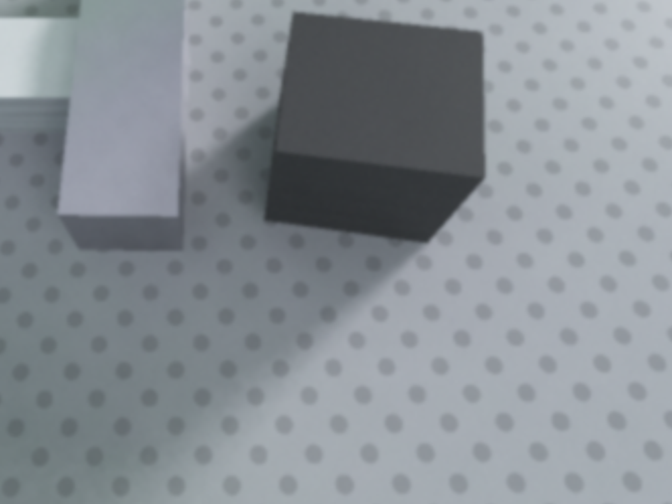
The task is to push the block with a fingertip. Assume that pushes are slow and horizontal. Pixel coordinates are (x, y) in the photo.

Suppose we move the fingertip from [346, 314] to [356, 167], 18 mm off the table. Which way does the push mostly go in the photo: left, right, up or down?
up

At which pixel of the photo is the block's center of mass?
[364, 134]

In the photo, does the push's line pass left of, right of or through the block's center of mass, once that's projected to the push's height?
Through it

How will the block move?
It slides along with almost no turn.
